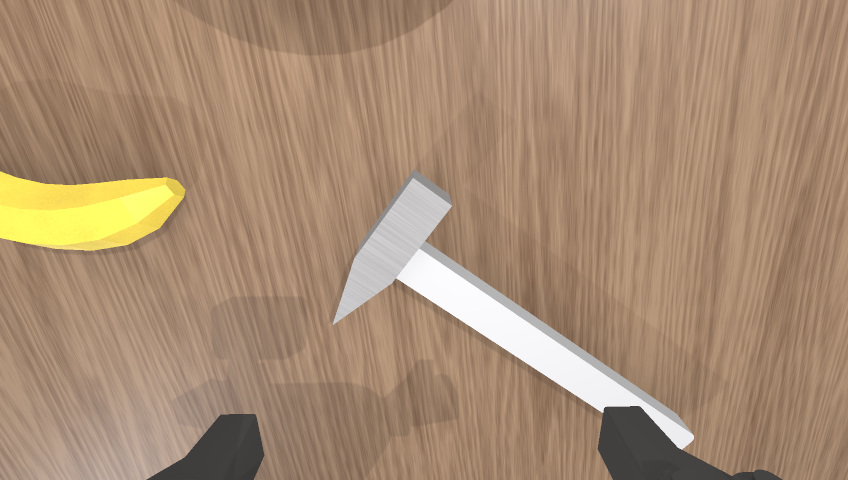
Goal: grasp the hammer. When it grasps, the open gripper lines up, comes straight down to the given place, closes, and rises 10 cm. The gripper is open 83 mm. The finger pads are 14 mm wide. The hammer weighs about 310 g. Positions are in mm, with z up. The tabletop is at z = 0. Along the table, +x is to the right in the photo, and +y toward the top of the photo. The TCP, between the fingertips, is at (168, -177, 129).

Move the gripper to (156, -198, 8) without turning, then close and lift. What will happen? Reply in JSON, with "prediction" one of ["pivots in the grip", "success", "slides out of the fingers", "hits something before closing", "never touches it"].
{"prediction": "hits something before closing"}
